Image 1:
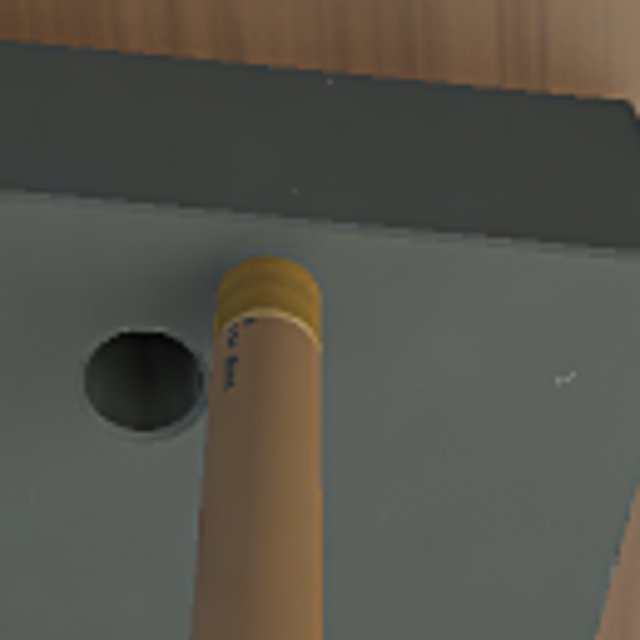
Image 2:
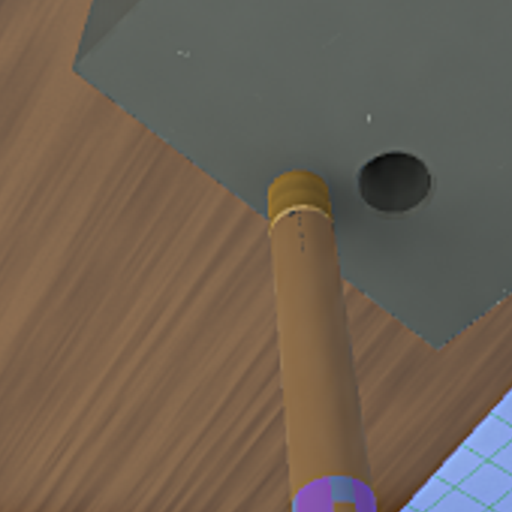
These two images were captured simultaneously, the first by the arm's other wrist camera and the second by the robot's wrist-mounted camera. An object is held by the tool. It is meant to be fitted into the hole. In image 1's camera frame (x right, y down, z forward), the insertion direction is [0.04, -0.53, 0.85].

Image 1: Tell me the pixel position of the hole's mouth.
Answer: (143, 385)
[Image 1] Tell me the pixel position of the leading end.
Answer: (268, 296)
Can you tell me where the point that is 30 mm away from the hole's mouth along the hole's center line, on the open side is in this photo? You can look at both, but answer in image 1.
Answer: (139, 569)
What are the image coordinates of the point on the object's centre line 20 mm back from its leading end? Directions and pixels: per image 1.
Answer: (263, 414)
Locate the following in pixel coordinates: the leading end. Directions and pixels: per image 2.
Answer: (297, 192)
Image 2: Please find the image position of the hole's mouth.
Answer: (395, 185)
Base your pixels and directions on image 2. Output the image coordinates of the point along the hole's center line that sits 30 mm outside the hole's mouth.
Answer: (409, 304)
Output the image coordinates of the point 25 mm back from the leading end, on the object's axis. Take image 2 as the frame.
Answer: (308, 291)
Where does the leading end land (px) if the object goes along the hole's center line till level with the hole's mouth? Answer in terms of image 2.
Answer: (297, 190)
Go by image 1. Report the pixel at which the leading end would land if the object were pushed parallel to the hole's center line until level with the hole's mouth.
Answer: (268, 294)
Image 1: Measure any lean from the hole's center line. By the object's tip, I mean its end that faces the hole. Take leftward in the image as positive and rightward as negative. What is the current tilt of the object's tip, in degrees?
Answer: -3°
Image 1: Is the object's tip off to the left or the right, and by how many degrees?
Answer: The right, 3°
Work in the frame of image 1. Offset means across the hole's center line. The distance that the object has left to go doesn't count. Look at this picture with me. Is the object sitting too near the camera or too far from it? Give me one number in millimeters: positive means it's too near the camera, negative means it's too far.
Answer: +10 mm
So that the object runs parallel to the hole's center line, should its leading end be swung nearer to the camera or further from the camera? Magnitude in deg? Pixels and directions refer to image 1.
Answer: 2 degrees further
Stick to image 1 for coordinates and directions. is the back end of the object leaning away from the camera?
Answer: yes
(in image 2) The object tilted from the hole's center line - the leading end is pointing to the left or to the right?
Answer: Left
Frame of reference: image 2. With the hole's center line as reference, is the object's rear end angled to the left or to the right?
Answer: Right
